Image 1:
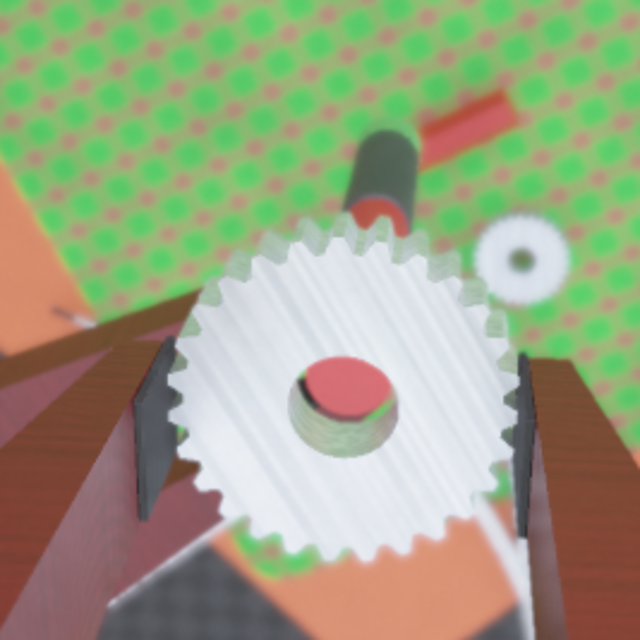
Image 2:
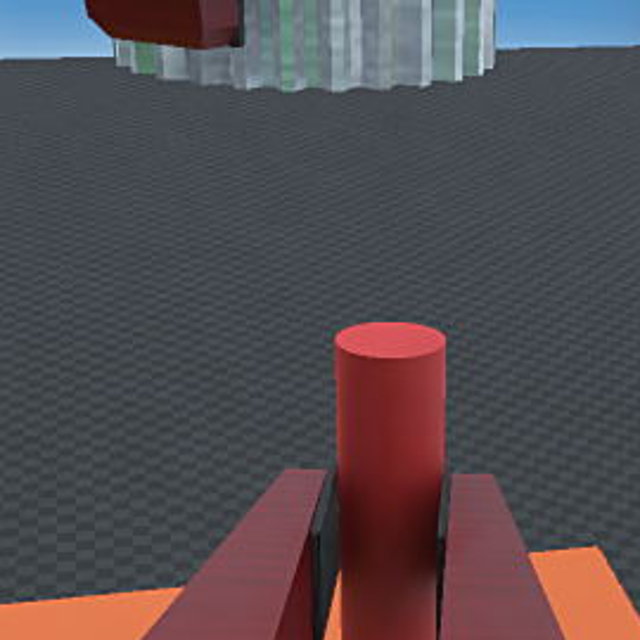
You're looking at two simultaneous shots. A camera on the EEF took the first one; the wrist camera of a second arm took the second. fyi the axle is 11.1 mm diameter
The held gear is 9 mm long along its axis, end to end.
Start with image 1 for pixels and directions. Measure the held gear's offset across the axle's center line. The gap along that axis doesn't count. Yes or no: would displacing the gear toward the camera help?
No

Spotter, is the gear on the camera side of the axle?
Yes
